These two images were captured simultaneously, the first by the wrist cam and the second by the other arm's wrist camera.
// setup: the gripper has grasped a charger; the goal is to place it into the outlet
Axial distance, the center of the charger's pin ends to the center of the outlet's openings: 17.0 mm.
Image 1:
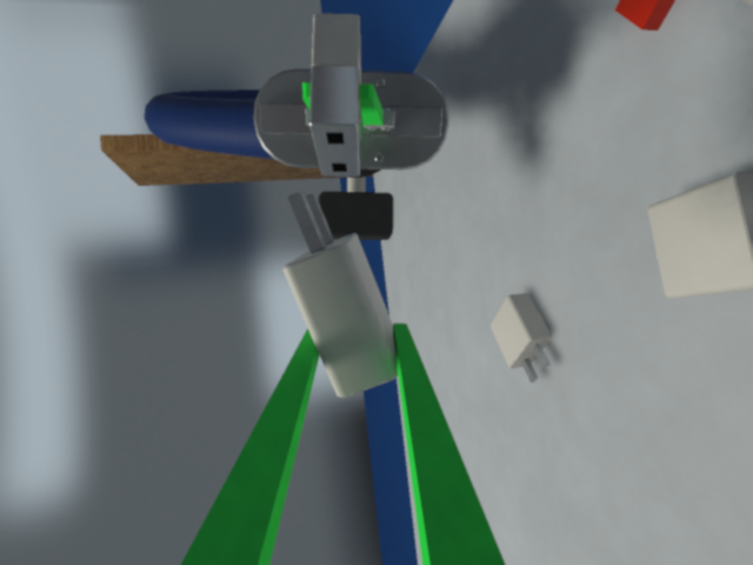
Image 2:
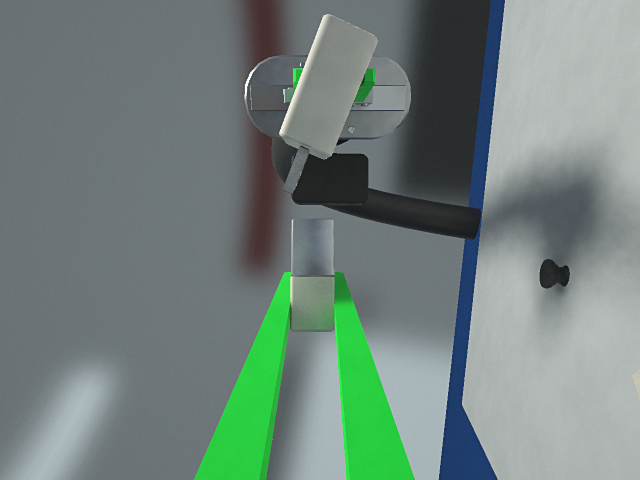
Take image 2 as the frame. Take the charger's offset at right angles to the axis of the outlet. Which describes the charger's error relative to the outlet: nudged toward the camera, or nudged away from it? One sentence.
It's nudged away from the camera.

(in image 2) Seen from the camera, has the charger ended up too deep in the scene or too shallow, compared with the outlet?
Too deep

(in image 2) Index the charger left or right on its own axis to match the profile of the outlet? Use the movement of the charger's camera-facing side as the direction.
left

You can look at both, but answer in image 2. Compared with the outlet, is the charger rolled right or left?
right

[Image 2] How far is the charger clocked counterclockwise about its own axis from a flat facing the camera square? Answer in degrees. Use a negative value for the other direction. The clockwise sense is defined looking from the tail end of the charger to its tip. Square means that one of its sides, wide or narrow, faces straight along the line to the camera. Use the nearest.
-1.4

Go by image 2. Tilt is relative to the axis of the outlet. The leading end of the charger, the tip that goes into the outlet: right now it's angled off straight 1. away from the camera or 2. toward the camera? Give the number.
1

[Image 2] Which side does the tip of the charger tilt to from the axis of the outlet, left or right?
left

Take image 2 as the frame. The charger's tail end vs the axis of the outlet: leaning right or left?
right

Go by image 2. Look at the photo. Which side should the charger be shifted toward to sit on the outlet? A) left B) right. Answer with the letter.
B

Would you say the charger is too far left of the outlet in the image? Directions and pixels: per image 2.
Yes
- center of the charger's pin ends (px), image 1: [302, 194]
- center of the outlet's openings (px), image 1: [337, 154]
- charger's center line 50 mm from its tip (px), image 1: [360, 336]
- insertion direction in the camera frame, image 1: [0.01, -0.99, 0.15]
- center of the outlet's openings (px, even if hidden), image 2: [313, 228]
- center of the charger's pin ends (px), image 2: [289, 190]
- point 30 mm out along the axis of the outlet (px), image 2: [313, 154]
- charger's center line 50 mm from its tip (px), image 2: [335, 71]
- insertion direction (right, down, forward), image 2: [0.00, 0.99, -0.14]
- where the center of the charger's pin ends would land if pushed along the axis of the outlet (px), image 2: [288, 231]
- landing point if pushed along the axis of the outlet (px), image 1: [304, 144]

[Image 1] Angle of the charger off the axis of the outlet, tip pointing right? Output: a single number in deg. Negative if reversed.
-24.3

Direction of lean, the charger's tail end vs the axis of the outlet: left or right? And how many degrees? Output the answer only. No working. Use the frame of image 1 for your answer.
right, 24.3°

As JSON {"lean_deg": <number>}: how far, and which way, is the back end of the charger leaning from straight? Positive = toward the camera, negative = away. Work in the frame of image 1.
{"lean_deg": -15.5}

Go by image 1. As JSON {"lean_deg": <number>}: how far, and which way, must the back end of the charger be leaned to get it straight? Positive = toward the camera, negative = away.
{"lean_deg": 15.5}
